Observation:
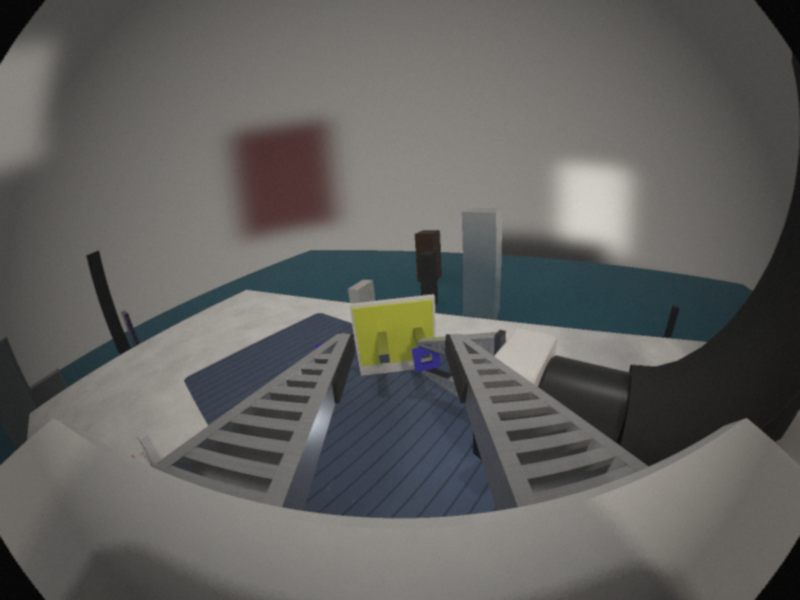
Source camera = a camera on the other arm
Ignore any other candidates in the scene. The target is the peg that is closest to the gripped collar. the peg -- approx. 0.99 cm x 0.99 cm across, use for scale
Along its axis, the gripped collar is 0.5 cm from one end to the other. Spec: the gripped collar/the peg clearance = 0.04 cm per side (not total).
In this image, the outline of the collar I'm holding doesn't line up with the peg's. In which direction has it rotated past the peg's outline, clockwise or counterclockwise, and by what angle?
Counterclockwise, 4°.
